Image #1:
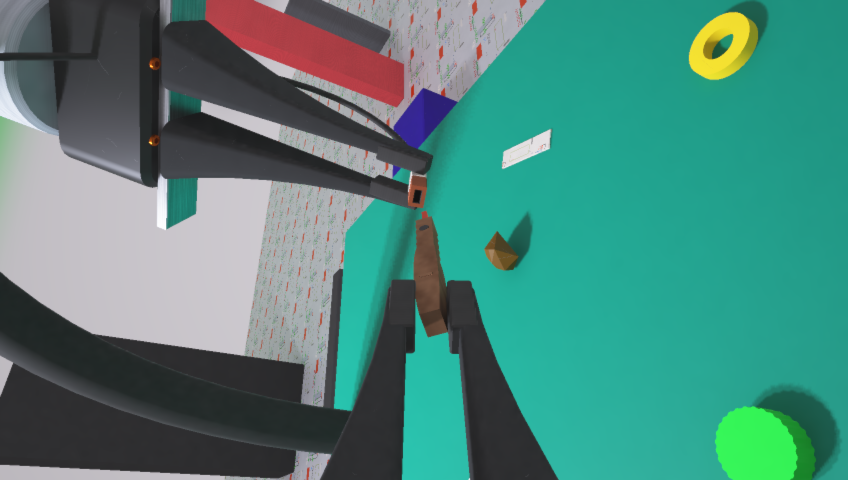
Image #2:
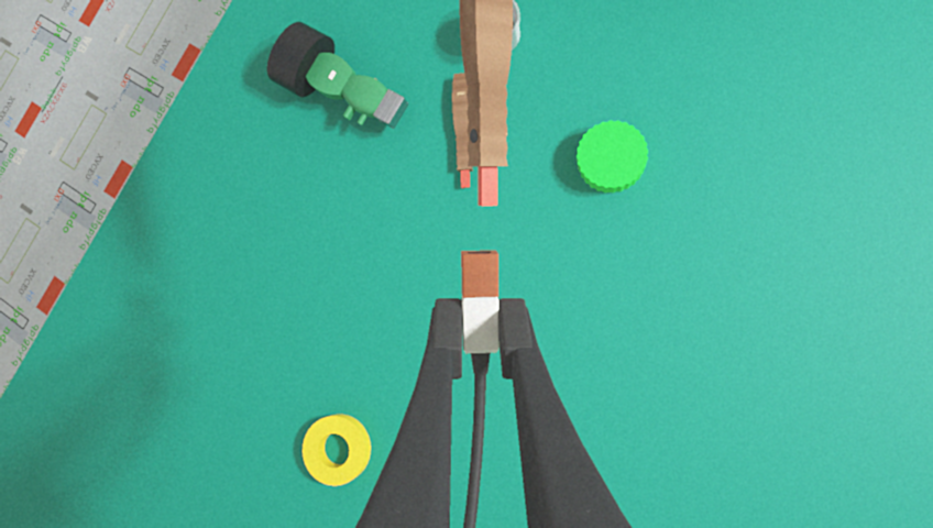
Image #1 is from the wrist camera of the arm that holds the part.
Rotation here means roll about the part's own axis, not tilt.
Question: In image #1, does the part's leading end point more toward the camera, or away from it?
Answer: Away
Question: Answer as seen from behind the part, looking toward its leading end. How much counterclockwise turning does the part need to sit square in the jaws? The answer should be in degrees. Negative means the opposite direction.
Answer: -18
